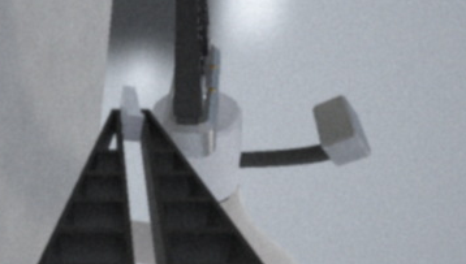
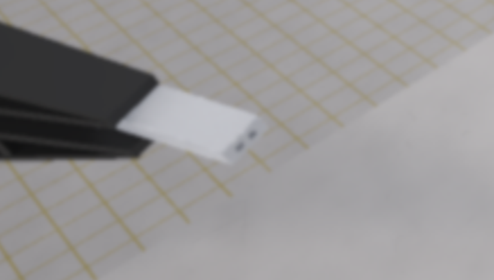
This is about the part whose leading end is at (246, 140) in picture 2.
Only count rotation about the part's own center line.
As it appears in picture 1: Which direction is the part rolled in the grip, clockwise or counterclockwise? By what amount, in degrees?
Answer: 7° clockwise
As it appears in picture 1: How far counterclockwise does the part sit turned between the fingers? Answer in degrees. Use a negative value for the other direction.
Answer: -7
